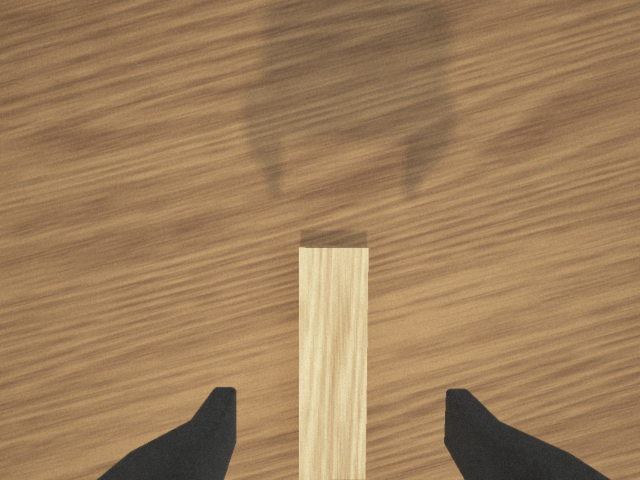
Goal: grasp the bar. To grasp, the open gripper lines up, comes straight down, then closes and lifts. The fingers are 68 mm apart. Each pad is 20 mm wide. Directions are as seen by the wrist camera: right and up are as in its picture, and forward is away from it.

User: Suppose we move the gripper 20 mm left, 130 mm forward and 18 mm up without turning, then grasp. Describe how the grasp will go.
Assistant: A finger hits the bar on the way in.
